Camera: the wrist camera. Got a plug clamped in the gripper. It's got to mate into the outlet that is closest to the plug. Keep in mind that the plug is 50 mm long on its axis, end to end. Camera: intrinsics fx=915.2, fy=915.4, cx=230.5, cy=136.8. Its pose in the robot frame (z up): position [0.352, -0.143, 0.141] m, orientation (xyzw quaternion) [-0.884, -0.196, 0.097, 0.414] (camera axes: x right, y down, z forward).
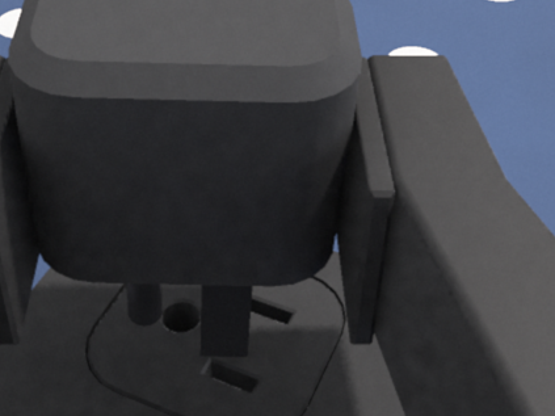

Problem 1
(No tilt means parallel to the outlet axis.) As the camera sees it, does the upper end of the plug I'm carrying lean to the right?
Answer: Yes
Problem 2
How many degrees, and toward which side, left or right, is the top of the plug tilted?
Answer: 2 degrees, right
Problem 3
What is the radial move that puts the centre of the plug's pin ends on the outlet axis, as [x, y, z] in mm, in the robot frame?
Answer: [3.2, 2.7, 0.0]
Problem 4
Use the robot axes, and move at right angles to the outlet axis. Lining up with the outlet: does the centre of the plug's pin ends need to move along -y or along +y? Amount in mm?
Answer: 2.7 mm +y
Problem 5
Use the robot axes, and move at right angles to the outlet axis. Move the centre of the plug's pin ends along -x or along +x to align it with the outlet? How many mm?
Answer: 3.2 mm +x
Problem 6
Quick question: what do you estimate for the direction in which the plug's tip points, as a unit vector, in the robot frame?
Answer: [-0.04, 0.00, -1.00]
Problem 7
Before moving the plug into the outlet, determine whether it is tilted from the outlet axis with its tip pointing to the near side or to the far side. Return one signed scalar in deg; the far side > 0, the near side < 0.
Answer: +1
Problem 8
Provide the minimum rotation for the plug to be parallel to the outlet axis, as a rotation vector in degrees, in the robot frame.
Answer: [0, -2, 0]
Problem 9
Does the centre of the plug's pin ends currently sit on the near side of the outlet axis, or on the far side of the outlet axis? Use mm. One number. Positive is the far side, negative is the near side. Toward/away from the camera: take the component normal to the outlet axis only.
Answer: -0.8
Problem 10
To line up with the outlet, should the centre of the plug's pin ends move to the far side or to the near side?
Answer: far side
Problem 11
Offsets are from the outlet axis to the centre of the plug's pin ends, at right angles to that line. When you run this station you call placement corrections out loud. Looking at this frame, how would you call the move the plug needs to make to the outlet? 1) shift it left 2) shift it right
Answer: 2
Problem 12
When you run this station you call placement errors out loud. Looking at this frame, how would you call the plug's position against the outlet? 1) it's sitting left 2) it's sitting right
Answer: 1
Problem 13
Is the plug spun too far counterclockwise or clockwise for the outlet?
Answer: Counterclockwise
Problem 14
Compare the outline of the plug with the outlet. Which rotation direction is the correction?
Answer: Clockwise
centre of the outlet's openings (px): (217, 329)
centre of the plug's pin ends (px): (187, 315)
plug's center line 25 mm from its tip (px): (187, 185)
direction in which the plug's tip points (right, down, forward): [-0.03, 0.76, 0.65]
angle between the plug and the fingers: 88°
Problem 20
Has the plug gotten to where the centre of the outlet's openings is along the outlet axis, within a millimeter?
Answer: no
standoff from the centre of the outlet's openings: 4.4 mm
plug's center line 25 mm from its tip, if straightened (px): (179, 182)
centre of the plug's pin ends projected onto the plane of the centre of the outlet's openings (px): (188, 335)
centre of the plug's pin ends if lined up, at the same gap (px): (216, 308)
